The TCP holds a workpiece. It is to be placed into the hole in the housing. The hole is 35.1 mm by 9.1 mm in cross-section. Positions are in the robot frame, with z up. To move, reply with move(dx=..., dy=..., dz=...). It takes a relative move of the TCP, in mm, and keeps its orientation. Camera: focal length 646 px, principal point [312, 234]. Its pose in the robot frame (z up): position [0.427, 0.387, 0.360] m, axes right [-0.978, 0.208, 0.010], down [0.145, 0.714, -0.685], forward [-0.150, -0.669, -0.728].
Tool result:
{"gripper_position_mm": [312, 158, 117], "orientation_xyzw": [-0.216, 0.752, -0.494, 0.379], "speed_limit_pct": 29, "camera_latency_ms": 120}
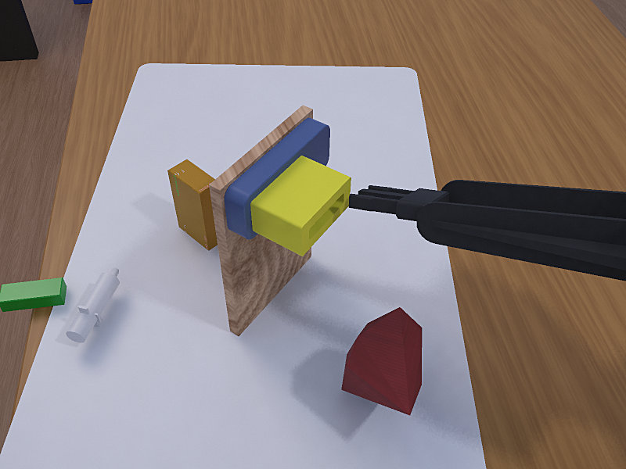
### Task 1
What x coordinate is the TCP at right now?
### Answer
312 mm
